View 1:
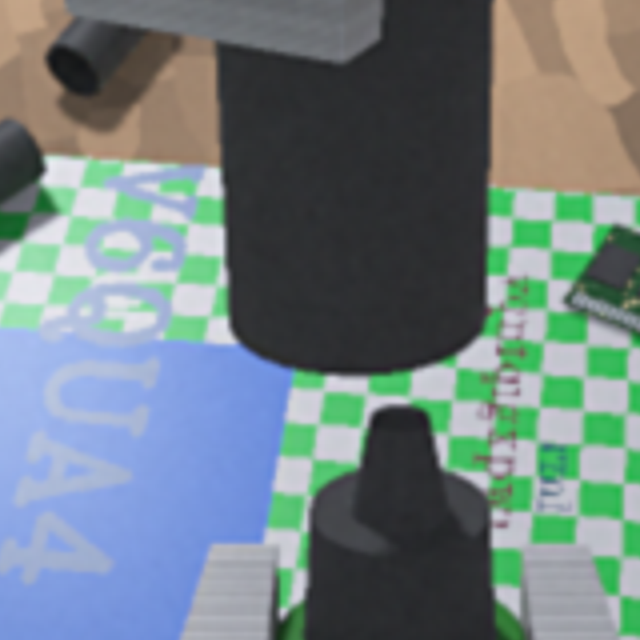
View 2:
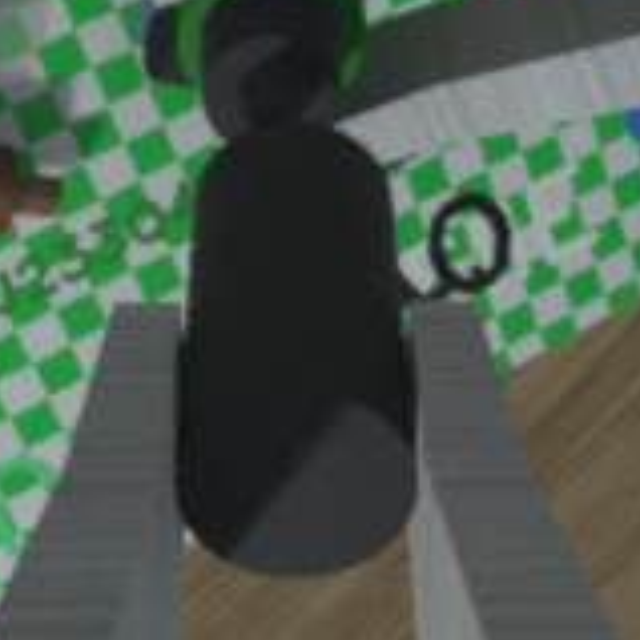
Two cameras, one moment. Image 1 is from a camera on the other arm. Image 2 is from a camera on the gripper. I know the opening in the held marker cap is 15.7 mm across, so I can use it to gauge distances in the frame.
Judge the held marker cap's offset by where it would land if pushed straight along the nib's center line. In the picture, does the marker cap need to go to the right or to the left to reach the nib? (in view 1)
It needs to go to the right.
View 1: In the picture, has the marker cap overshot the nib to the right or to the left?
It has overshot to the left.
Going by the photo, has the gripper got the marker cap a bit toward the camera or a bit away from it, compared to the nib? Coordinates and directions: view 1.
A bit toward the camera, 0.9 mm.
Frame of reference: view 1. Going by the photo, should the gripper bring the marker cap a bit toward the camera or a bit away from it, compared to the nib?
A bit away from the camera, 0.9 mm.
